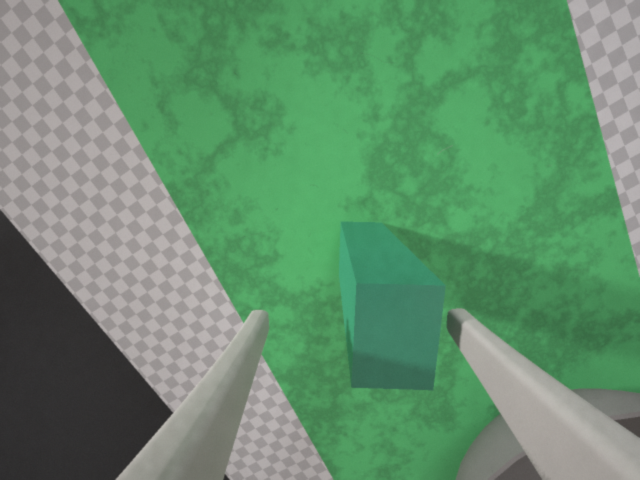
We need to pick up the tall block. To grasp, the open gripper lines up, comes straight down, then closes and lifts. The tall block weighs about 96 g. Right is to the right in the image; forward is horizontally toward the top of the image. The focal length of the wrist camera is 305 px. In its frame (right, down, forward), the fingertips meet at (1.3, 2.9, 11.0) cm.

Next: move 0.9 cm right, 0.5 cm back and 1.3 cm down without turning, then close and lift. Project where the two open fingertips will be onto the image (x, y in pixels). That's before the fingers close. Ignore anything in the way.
(296, 316) and (455, 315)

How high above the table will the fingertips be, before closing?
8.3 cm

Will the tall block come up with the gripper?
Yes
